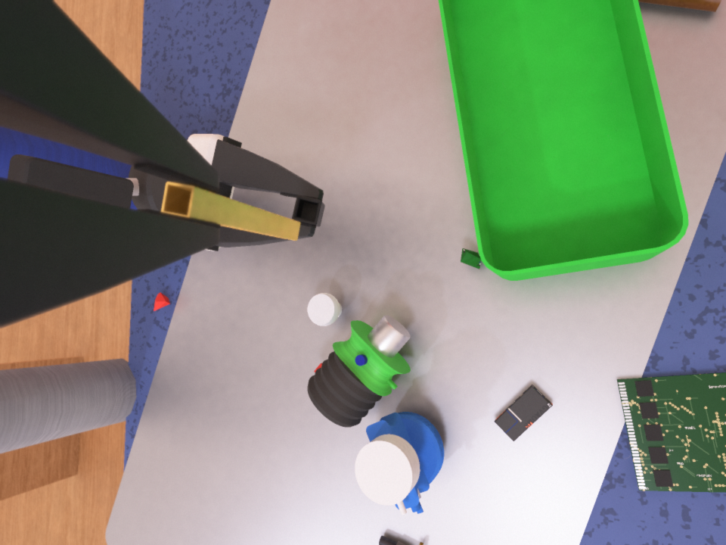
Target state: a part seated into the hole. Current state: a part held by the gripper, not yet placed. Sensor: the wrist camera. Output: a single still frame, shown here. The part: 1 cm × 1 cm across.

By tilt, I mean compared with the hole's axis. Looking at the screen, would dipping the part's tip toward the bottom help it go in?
No

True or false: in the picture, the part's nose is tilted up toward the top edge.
False

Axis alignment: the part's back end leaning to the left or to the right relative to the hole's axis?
Left

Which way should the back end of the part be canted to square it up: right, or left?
It should be canted right.

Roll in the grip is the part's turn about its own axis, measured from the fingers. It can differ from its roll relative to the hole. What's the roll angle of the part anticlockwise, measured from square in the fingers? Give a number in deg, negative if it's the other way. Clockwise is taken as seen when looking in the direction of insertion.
-11

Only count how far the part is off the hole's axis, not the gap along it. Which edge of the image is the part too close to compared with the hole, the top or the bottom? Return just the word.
bottom

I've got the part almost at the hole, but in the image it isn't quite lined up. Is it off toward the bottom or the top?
bottom
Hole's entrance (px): (306,209)
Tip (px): (290,229)
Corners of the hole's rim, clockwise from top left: (299,198), (317,203), (313,220), (295,216)
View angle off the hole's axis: 8 degrees
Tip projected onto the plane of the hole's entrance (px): (295,231)
